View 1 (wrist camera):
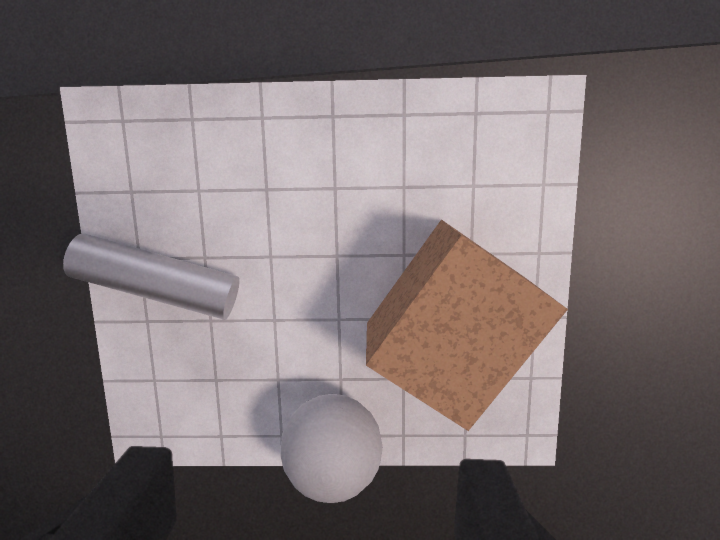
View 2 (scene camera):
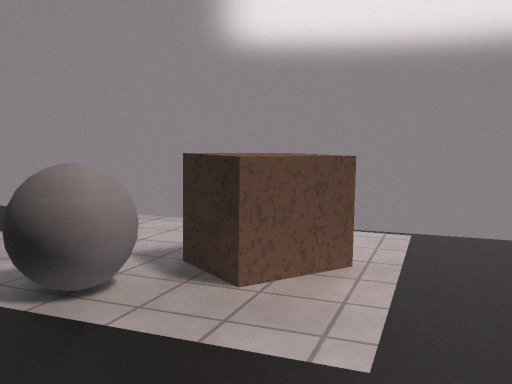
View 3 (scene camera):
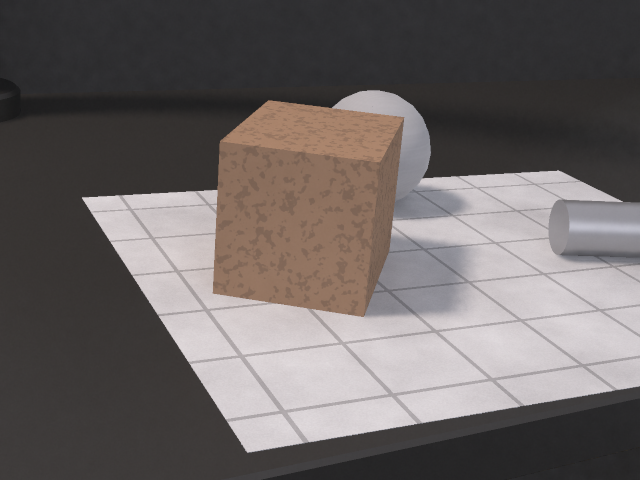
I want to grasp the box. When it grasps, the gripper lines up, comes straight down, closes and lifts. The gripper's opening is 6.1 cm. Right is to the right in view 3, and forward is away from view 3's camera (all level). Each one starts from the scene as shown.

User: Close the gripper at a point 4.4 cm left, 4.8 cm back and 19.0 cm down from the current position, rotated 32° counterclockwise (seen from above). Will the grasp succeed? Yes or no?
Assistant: No

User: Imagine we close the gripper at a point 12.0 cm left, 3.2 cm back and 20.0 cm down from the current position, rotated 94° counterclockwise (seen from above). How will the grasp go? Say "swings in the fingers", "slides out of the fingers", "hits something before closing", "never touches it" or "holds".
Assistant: slides out of the fingers
